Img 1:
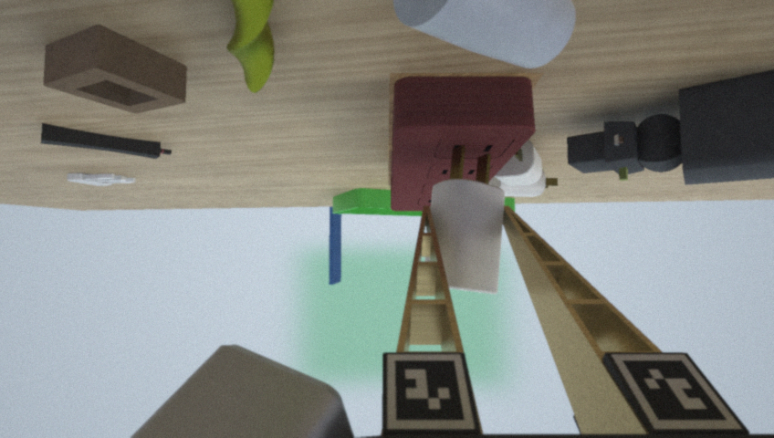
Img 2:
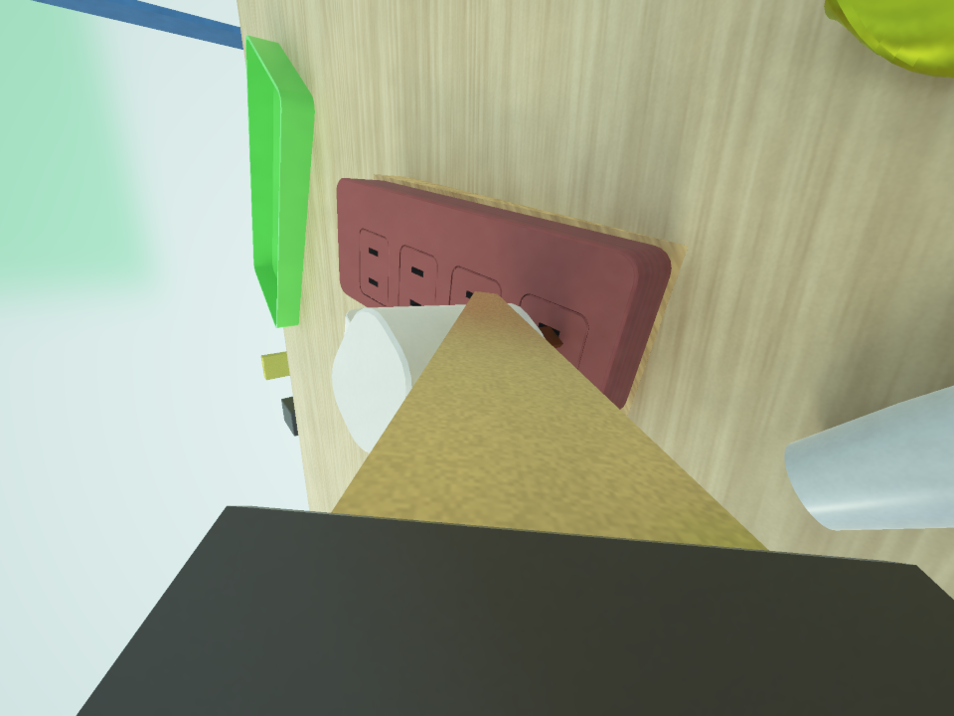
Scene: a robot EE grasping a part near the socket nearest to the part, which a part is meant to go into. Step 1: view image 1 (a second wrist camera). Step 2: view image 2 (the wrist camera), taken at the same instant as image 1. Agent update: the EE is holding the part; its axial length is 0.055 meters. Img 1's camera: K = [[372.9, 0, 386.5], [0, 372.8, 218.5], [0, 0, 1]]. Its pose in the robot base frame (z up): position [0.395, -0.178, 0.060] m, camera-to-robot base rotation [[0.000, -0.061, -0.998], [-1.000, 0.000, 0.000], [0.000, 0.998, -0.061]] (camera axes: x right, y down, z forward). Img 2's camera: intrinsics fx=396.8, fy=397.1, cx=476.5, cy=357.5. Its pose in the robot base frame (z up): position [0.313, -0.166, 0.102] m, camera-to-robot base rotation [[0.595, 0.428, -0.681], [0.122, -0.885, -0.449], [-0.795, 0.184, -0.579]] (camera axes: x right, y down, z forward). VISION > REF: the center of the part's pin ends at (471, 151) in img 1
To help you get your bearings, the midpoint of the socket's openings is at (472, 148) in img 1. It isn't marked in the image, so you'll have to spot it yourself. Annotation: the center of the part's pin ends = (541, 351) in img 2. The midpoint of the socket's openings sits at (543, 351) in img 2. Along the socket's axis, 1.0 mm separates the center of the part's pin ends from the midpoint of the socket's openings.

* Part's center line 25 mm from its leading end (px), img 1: (466, 212)
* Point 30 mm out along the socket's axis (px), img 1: (475, 222)
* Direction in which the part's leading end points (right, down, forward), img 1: [0.12, -0.98, 0.17]
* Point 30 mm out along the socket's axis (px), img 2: (466, 380)
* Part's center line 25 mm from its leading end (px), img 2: (479, 363)
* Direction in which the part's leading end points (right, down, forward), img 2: [0.70, -0.12, 0.70]
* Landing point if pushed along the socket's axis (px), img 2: (544, 350)
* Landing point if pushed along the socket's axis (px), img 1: (471, 148)
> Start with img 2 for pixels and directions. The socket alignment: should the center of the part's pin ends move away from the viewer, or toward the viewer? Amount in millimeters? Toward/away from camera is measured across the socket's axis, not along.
Away, 0.1 mm
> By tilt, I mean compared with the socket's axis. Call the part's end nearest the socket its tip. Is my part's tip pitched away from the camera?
Yes.
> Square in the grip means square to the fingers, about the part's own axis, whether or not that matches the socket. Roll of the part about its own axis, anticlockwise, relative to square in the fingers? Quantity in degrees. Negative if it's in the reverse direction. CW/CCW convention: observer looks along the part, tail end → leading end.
-26
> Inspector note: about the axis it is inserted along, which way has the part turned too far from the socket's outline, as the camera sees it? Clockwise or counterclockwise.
clockwise
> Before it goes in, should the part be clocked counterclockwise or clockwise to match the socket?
counterclockwise
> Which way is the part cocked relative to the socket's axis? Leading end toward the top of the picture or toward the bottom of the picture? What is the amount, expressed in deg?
Down, 6 deg
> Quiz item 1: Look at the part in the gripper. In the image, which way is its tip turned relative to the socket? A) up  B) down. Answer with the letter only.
B
